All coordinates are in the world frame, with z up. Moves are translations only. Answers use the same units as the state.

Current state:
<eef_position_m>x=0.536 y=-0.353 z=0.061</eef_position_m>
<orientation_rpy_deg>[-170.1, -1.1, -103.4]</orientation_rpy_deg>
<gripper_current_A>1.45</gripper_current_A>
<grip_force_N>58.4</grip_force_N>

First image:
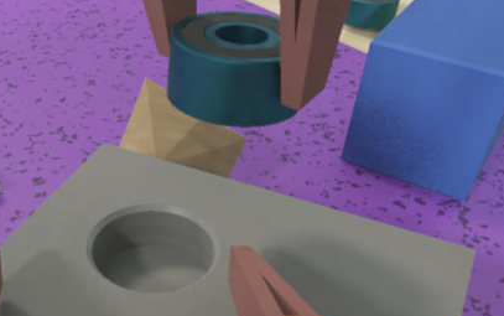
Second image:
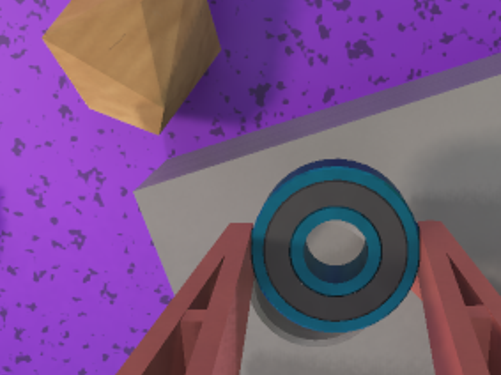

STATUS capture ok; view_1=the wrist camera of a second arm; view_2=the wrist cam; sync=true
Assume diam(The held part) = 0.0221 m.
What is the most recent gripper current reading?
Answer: 1.45 A

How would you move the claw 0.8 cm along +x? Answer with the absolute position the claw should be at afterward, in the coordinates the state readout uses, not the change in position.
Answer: x=0.544 y=-0.353 z=0.061
